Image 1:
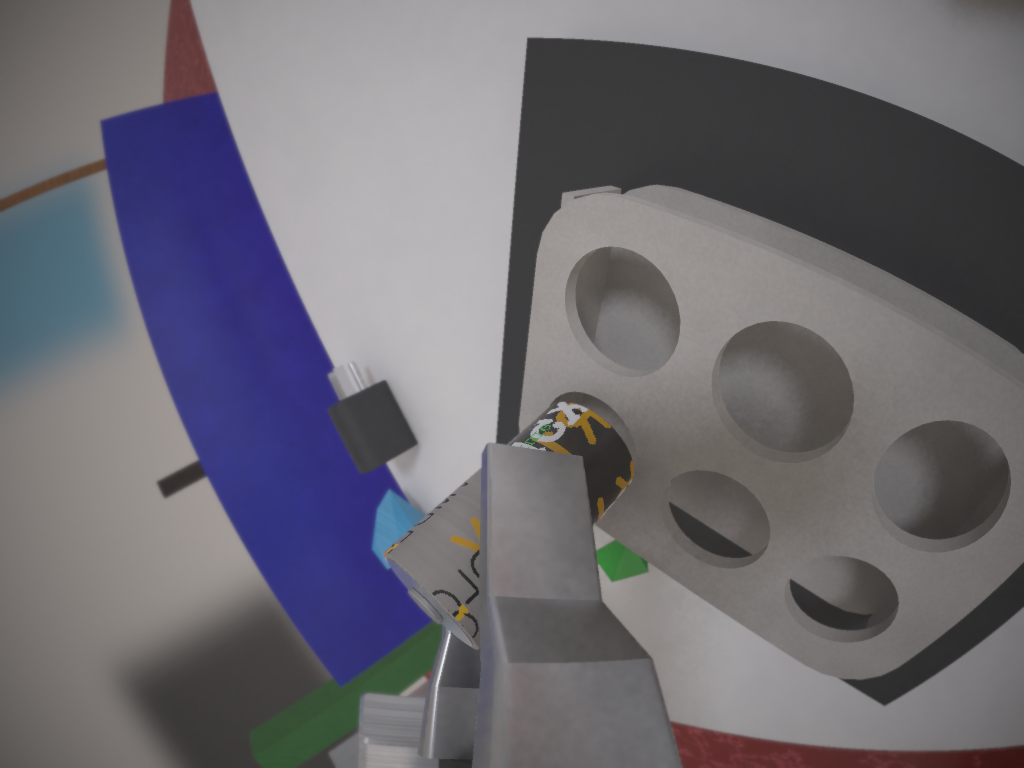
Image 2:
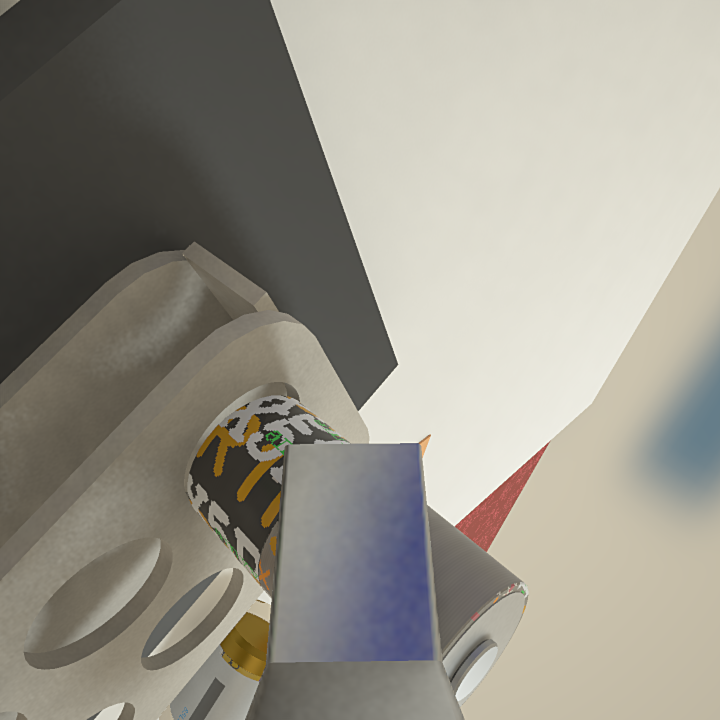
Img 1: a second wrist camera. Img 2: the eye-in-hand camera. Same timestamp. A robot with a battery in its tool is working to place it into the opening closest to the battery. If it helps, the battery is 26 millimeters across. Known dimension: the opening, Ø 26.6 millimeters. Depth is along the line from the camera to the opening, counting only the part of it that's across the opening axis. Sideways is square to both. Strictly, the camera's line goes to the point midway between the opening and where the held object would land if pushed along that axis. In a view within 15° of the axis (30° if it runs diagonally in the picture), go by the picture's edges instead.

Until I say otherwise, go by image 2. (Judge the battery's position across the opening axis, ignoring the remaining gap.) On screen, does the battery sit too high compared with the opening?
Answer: No
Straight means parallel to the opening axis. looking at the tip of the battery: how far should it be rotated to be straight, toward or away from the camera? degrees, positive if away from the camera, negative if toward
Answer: -10.2°
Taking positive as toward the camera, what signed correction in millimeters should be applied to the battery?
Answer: +1 mm
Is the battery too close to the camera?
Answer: No.
